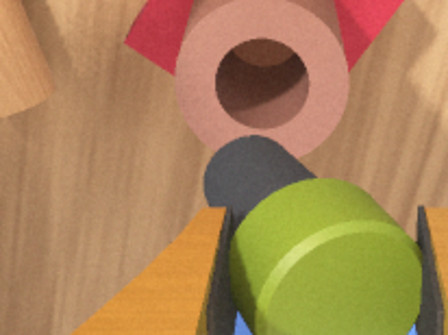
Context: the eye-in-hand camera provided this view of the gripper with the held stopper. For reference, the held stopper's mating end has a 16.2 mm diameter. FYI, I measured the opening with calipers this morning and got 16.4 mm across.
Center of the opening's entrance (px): [262, 84]
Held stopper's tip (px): [248, 178]
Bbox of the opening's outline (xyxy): [215, 38, 309, 129]
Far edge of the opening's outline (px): [260, 129]
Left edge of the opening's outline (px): [214, 82]
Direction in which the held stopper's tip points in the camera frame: [-0.38, -0.49, 0.78]
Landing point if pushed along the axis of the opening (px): [252, 106]
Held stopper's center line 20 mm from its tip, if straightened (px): [244, 242]
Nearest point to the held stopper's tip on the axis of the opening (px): [260, 154]

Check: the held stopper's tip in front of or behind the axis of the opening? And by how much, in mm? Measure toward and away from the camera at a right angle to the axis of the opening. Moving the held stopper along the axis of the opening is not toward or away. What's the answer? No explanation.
4.1 mm behind

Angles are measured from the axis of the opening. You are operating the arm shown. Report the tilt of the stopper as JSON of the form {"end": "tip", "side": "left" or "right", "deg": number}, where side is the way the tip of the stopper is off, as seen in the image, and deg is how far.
{"end": "tip", "side": "left", "deg": 20}
